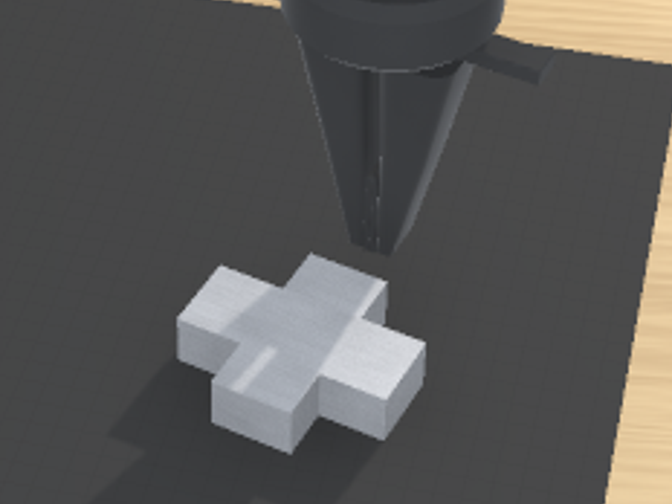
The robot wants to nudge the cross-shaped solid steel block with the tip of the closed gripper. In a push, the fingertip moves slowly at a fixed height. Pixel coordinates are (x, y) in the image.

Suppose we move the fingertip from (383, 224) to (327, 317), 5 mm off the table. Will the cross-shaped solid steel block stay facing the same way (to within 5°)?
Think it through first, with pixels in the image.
In the image, it goes mostly down.
The center of mass is at (300, 351). Projected to the push's height, it's at (300, 362).
The push's line passes through the center of mass.
Pushing down, through the center of mass, slides it with almost no turn.
Answer: Yes.
